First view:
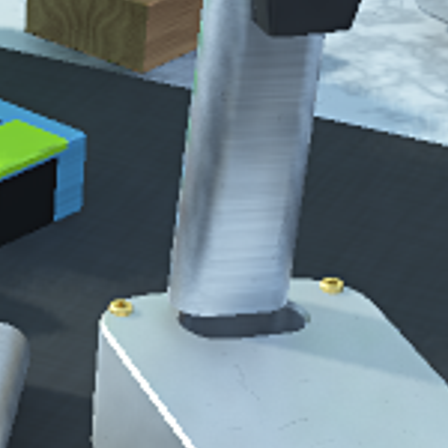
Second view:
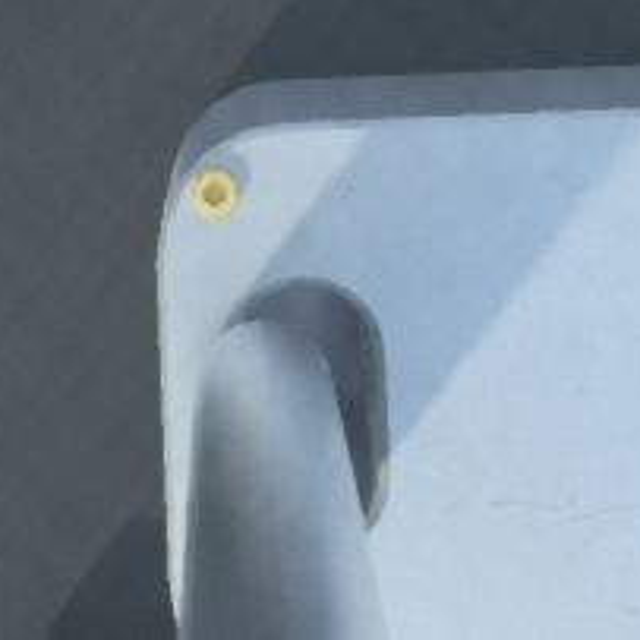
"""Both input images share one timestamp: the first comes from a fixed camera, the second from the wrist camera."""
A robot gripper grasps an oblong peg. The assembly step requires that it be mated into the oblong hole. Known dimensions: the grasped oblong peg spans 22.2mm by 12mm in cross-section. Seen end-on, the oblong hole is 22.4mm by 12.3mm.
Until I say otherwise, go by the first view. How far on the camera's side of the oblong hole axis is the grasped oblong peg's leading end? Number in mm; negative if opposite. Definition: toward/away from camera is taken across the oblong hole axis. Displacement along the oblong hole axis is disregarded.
-2.6
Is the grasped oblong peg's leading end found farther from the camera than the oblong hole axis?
yes
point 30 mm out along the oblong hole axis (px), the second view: (326, 593)
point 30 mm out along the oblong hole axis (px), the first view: (258, 164)
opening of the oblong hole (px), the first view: (244, 317)
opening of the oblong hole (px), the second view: (307, 416)
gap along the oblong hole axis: 2.3 mm
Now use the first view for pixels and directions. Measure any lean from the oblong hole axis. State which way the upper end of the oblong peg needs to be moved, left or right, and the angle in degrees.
Left, 2.2 degrees
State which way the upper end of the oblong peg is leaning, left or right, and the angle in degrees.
Right, 2.2 degrees
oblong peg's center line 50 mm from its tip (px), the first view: (261, 39)
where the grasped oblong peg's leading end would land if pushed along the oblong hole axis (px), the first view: (226, 309)
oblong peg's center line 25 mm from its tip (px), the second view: (276, 591)
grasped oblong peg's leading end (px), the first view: (227, 298)
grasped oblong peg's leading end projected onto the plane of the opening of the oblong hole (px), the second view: (266, 441)
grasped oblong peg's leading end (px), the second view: (266, 452)
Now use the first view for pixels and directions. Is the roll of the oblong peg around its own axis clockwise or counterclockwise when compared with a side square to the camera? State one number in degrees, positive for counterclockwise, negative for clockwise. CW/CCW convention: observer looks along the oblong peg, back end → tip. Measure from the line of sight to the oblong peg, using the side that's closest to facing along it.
25.2
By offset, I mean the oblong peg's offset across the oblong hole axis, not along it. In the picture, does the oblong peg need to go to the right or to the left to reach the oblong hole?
It needs to go to the right.
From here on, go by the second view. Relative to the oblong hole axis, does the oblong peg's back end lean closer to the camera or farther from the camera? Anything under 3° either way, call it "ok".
ok
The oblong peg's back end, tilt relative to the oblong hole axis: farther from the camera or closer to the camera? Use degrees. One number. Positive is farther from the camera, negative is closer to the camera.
-2.0
